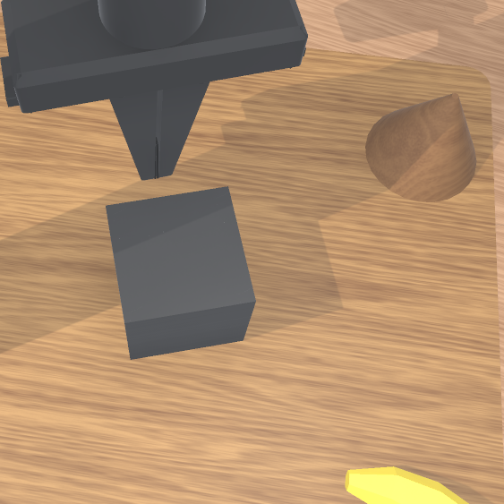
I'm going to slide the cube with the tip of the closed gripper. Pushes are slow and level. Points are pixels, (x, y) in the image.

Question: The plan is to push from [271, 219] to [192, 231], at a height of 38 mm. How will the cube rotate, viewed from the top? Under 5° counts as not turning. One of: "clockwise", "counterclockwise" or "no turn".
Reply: counterclockwise

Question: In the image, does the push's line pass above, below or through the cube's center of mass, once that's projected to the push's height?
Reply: Above it

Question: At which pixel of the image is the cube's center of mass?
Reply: [177, 276]
